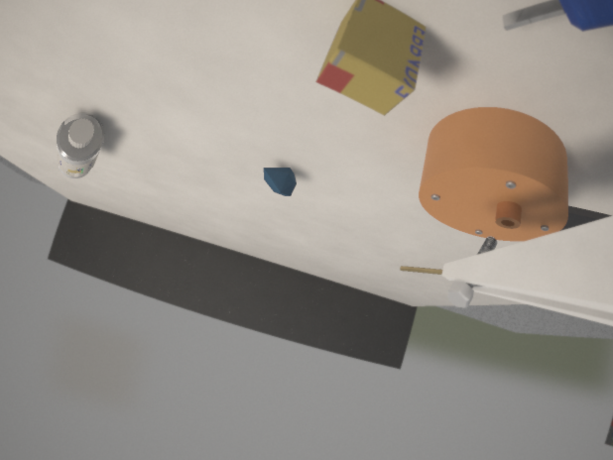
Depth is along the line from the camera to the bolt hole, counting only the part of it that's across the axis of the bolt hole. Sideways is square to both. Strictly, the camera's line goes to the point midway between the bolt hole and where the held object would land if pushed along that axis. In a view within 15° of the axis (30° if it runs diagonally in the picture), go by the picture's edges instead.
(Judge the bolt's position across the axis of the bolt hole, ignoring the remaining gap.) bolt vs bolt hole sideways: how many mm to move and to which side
5.6 mm, right
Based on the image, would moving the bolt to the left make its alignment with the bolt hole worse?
Yes
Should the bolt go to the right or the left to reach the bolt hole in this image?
The right
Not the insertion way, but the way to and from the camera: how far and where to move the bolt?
8.1 mm farther from the camera
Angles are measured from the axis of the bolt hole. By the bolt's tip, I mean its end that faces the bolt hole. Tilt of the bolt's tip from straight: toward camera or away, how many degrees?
Away, 27°
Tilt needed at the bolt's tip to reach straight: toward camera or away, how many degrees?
Toward, 27°
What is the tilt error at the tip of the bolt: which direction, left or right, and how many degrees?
Right, 14°
